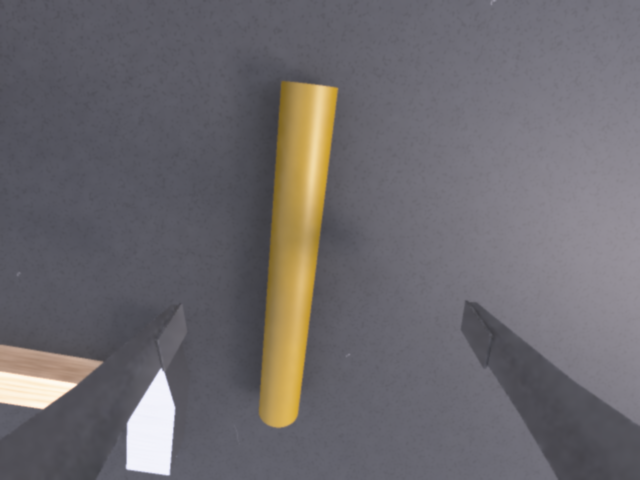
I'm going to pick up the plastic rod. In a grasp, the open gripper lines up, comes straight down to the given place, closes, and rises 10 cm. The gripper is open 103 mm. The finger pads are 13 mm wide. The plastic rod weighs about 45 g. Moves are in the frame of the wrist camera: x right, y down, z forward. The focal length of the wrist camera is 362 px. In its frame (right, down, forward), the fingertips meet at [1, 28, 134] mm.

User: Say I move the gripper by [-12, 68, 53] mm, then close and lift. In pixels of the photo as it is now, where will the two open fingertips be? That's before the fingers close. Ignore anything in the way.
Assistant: [199, 426] and [399, 425]

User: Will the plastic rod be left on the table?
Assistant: Yes

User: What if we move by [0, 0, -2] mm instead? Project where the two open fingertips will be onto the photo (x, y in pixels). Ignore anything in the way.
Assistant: [182, 319] and [465, 316]
